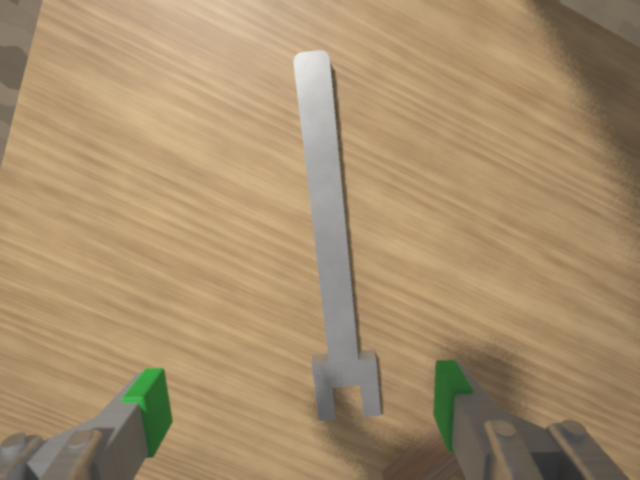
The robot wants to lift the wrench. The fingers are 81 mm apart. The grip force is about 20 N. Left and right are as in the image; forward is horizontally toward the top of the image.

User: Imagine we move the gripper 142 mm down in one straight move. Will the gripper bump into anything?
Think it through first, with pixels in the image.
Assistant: Path of the gripper's tip: (300, 391) to (313, 255)
Height above the table: 171 mm to 29 mm
Nothing is in the way.
Answer: No.

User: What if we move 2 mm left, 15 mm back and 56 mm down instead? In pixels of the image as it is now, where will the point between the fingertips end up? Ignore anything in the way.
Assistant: (303, 340)

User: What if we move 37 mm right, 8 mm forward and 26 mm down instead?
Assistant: (404, 327)

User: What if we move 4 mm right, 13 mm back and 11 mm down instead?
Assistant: (315, 402)

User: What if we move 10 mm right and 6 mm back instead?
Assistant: (334, 408)

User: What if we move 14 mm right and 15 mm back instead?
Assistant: (344, 432)

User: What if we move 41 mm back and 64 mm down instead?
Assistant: (309, 380)

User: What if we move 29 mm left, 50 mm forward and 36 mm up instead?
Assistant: (123, 279)

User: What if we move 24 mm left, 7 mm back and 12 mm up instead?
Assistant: (211, 441)
